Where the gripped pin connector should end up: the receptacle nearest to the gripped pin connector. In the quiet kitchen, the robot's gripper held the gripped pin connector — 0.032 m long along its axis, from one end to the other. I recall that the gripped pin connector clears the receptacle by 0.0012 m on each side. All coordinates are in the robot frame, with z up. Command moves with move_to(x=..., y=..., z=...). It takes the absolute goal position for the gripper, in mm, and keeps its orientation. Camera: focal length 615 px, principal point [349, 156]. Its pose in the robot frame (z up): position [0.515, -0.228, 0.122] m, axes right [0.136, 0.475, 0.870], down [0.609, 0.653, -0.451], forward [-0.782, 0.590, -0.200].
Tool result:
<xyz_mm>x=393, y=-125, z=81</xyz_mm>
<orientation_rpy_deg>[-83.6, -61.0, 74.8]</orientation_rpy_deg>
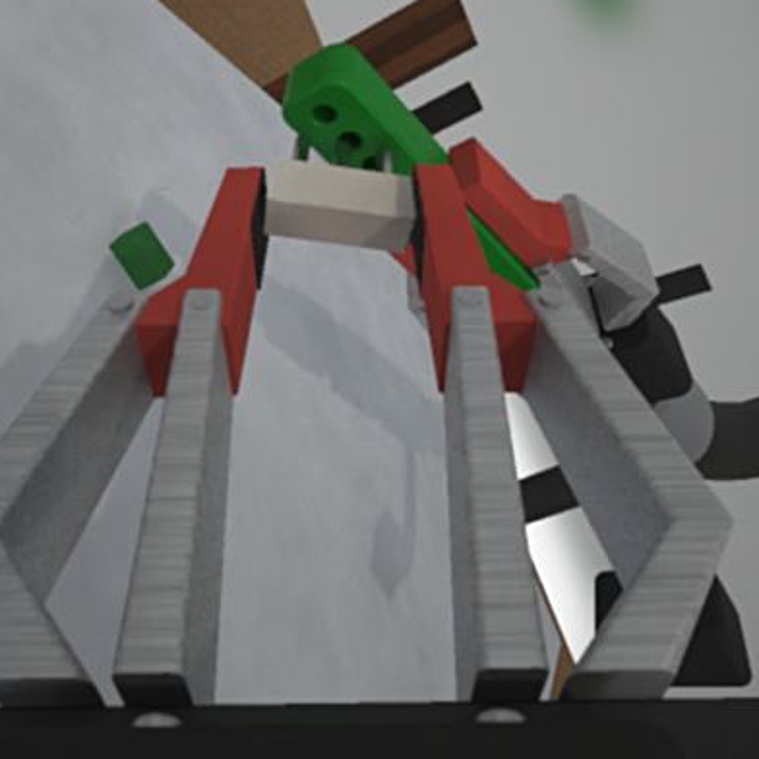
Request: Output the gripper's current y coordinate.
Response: -125
